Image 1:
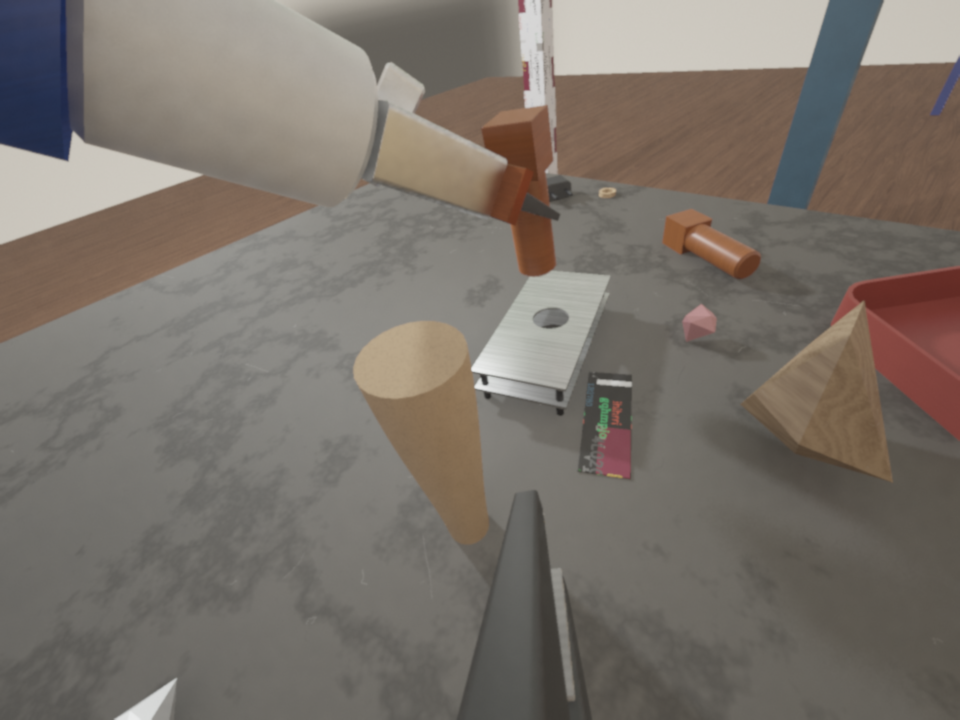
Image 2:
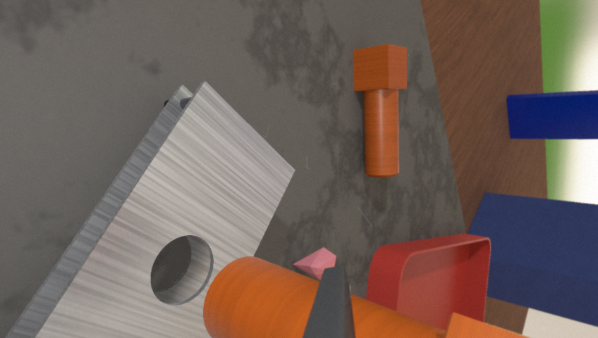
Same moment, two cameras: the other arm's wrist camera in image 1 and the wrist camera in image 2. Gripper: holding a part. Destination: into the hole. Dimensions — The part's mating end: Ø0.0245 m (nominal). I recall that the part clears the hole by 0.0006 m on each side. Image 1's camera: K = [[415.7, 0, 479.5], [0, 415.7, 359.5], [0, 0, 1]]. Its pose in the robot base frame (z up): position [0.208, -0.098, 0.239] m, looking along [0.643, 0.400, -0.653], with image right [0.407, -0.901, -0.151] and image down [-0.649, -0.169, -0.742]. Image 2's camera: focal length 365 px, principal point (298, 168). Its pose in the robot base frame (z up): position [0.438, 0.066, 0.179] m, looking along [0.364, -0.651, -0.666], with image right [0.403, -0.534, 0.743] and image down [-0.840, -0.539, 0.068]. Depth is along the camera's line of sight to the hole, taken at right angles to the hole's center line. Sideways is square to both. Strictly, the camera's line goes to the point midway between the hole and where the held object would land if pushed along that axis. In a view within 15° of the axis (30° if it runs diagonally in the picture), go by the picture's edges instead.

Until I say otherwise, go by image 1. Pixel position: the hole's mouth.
(550, 317)
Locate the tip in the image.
(537, 268)
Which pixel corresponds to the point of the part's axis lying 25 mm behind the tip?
(532, 233)
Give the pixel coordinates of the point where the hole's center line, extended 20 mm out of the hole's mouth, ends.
(549, 294)
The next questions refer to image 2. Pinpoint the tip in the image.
(238, 297)
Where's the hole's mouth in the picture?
(184, 269)
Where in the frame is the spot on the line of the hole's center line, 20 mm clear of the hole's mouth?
(216, 285)
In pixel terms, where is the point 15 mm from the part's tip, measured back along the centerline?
(271, 316)
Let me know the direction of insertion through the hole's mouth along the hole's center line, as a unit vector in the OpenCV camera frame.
[-0.74, -0.07, 0.67]
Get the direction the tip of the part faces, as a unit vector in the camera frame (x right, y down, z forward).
[-0.69, -0.06, 0.72]
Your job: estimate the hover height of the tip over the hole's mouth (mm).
39.2 mm
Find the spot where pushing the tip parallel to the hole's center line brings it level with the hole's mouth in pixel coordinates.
(168, 264)
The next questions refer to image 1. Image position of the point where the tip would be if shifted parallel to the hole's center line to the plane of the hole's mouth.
(541, 316)
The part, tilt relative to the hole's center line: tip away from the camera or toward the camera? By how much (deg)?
away, 1°
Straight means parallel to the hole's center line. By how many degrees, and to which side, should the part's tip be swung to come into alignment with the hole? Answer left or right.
4 degrees, left
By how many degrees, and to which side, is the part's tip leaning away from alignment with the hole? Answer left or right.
4 degrees, right
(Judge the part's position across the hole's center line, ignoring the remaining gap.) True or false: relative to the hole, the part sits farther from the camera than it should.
True
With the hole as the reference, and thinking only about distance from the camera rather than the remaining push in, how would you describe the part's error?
Further from the camera than the target
